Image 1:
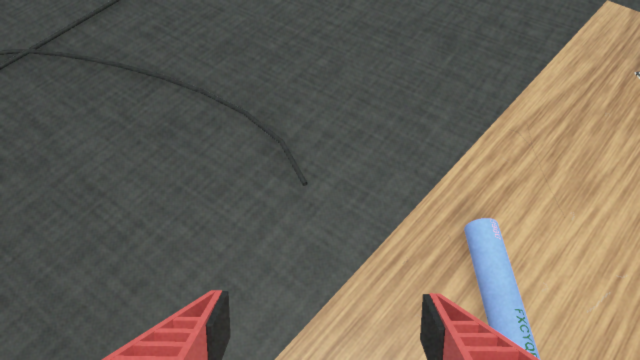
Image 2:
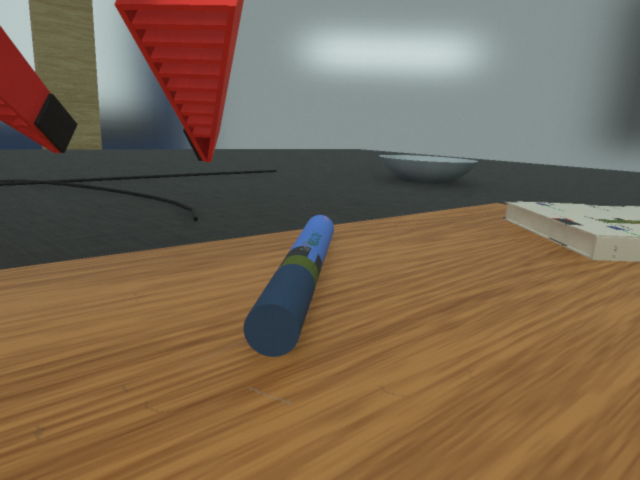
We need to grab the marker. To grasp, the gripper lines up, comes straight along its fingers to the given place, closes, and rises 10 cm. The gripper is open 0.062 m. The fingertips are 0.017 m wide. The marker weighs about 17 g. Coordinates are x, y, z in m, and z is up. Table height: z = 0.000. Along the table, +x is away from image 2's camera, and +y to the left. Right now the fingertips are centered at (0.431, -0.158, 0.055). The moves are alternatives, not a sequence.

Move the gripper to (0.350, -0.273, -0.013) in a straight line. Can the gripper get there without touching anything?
No

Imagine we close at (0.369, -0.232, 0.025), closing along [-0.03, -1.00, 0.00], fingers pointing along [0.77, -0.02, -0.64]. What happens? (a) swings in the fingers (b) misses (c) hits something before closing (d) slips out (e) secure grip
b

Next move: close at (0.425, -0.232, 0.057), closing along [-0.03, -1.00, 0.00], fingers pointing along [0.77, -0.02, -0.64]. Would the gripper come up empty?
Yes

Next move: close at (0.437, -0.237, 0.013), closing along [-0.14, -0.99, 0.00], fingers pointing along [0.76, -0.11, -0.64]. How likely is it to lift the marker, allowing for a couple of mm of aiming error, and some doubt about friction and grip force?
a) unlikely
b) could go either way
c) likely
c

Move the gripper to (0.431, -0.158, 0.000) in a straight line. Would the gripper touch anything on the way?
Yes.
